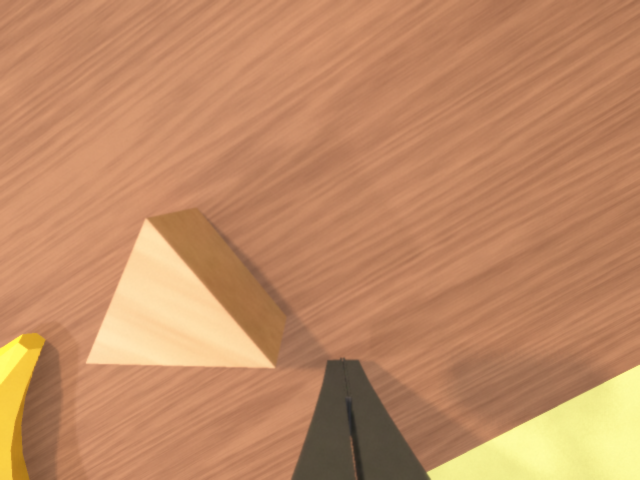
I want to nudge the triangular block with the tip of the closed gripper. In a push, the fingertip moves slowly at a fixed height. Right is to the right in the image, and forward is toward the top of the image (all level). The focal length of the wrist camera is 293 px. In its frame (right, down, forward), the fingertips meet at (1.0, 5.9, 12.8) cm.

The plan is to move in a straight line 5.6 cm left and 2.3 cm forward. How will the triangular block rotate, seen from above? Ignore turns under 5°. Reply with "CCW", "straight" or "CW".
straight

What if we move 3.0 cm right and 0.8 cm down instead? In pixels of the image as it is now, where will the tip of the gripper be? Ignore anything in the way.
(406, 363)
